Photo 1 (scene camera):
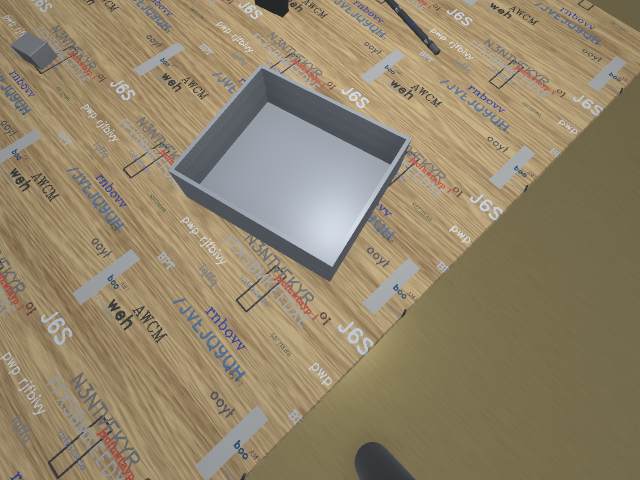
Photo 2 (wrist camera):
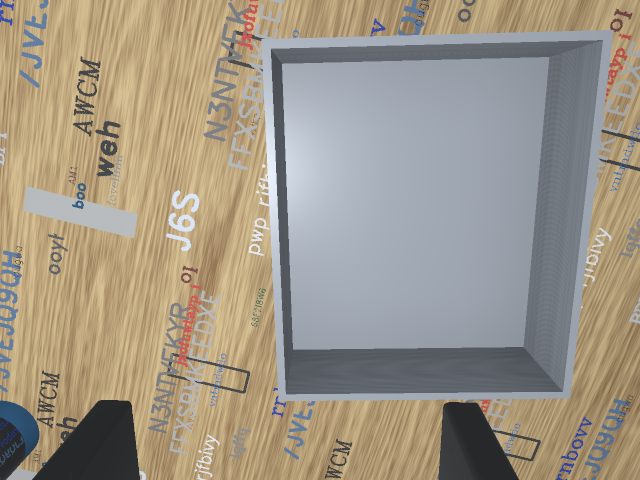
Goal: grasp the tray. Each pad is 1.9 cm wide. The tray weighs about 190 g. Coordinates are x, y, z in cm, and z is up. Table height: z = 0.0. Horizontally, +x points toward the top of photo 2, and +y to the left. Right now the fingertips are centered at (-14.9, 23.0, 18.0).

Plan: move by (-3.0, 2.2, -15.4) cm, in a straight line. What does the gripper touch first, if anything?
Nothing
